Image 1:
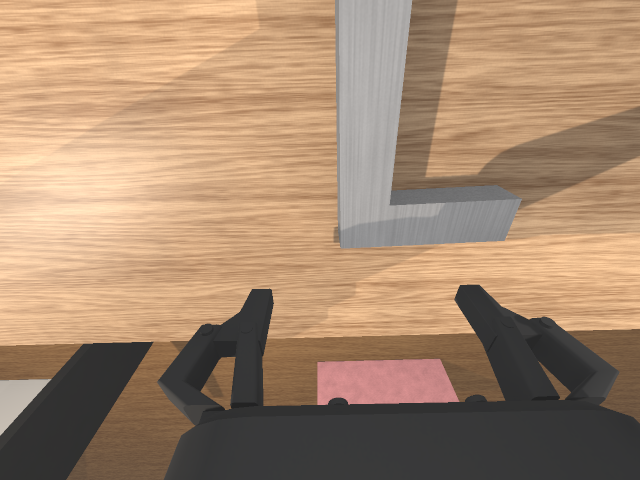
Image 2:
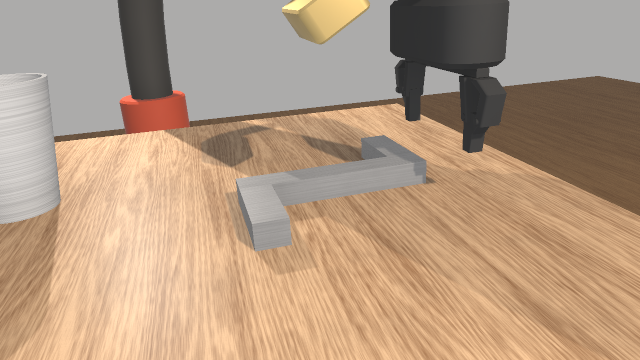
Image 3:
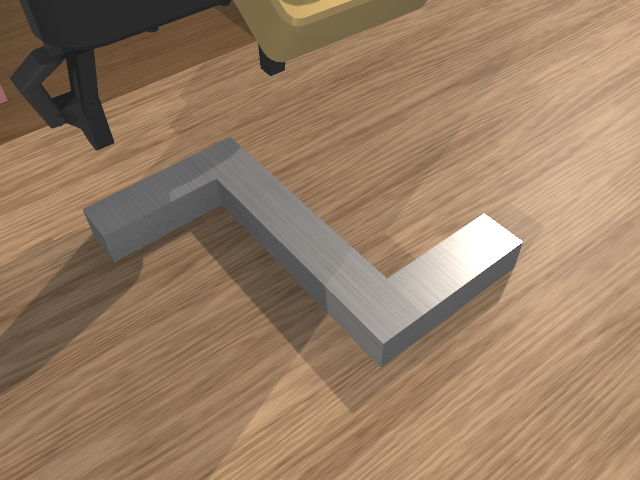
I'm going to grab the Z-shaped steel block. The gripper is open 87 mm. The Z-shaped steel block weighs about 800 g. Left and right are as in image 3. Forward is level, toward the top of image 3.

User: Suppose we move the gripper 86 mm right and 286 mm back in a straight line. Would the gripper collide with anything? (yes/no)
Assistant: yes
